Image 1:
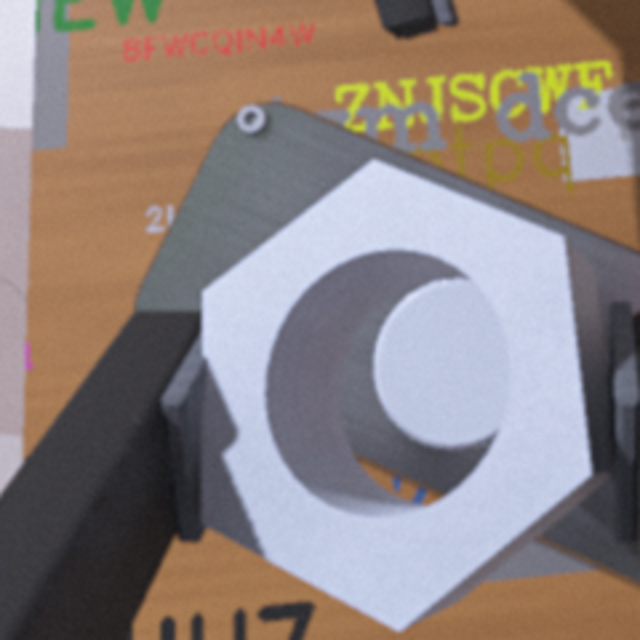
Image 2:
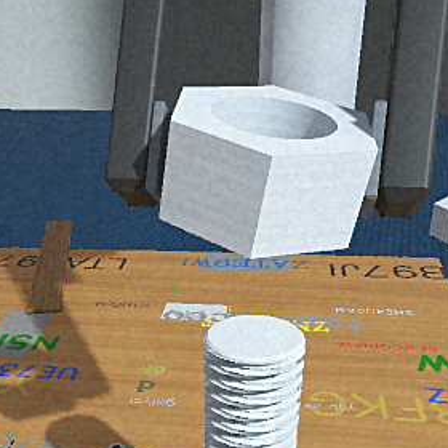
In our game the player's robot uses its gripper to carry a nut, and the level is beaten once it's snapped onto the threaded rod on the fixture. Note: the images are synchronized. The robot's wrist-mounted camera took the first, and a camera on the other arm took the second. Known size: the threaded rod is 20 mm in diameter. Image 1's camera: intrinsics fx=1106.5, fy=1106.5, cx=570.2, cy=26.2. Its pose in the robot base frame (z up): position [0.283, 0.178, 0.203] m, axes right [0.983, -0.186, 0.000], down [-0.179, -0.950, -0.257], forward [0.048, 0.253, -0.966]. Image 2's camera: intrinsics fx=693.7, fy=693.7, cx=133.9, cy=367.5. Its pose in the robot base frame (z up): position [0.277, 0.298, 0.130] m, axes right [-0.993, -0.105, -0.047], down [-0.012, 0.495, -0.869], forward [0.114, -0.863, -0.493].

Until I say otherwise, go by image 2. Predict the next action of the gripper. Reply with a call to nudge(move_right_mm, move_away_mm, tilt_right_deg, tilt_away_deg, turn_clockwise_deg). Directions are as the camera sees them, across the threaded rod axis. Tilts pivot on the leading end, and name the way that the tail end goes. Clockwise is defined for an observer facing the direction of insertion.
nudge(1.1, -1.6, -9, 7, 0)
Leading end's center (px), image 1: (443, 387)
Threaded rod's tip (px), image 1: (455, 362)
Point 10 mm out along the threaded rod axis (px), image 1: (445, 366)
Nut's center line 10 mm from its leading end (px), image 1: (411, 382)
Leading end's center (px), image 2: (253, 211)
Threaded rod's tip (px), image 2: (254, 334)
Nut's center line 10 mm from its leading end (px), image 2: (264, 157)
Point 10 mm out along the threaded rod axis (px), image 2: (256, 287)
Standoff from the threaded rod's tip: 23.9 mm
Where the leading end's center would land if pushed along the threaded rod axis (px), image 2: (248, 331)
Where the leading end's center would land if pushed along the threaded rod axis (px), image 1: (465, 375)
